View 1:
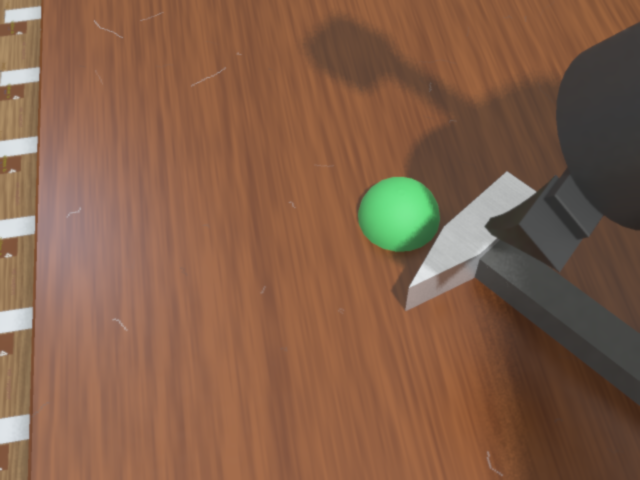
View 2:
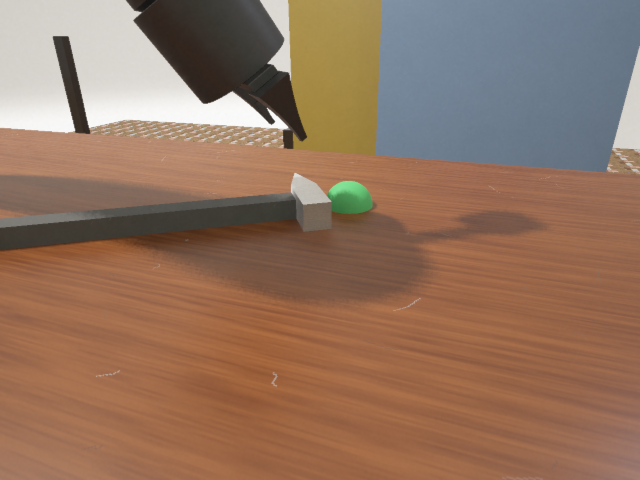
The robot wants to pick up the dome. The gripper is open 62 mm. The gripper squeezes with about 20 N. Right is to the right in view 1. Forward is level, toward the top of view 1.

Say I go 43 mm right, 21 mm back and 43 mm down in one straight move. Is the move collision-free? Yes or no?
Yes
